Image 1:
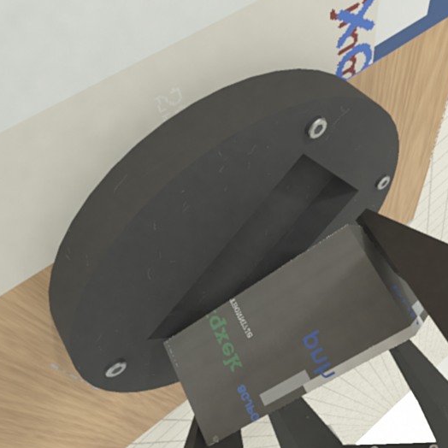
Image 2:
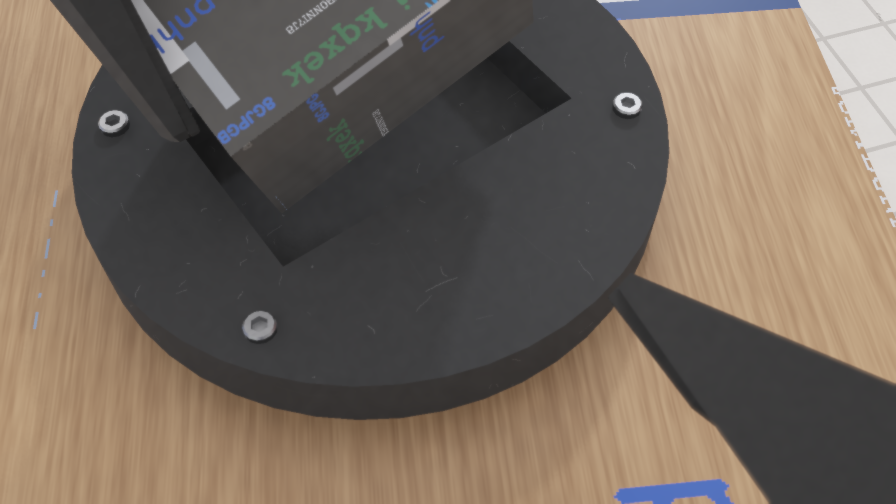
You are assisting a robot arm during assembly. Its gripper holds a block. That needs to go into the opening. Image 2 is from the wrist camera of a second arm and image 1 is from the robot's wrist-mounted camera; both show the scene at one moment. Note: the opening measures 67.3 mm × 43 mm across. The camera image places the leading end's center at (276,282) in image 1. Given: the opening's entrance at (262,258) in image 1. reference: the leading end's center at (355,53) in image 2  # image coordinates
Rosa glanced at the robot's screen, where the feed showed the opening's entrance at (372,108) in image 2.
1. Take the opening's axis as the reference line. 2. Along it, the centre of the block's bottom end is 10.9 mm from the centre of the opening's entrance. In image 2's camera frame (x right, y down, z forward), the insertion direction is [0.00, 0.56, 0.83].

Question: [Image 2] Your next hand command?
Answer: Swing the block's back end 9° to the right and 16° away from the viewer, pivoting on its leading end. Shift the block 5 mm toward the viewer. Then guide it straight in.

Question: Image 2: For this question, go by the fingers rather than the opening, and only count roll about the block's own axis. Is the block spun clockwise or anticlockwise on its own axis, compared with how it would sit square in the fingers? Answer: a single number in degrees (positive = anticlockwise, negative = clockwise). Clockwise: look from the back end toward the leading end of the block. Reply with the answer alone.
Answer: 1
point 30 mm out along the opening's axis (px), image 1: (327,334)
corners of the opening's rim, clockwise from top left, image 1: (303,153), (359,190), (234,332), (146,339)
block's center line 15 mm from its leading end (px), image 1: (302,331)
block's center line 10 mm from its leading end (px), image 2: (343,26)
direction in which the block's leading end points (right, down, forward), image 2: [0.12, 0.29, 0.95]
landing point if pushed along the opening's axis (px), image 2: (359,92)
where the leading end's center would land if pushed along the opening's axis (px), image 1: (254,256)
